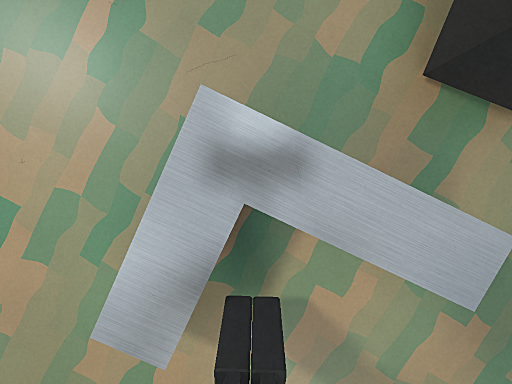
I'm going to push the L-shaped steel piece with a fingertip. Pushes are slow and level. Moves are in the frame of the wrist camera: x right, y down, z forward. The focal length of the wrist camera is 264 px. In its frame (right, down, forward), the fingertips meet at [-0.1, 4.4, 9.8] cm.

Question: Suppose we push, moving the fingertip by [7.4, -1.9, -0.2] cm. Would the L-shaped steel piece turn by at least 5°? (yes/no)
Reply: yes
